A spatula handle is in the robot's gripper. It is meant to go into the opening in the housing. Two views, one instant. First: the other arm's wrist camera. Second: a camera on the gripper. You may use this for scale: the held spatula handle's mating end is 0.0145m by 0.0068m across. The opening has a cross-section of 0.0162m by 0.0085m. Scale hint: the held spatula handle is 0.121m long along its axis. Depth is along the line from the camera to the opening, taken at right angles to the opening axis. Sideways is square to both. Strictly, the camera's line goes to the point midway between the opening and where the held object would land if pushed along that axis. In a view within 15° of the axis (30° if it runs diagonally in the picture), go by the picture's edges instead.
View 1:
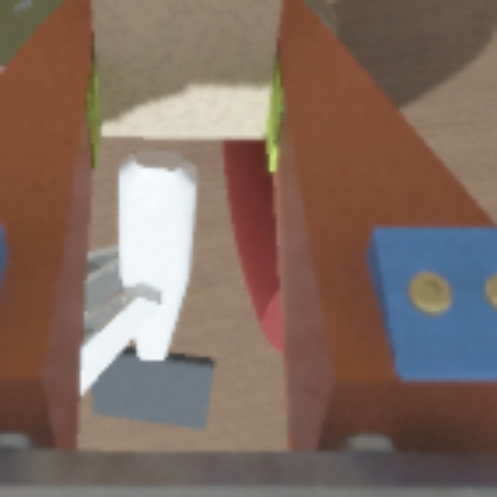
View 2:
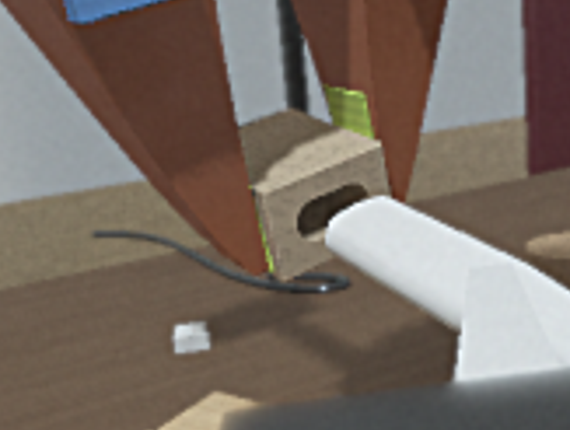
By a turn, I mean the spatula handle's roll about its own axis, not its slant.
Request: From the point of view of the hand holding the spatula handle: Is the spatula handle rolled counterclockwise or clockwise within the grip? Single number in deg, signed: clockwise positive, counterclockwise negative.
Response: -7
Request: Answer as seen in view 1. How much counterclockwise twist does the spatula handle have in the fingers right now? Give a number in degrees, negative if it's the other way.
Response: -7
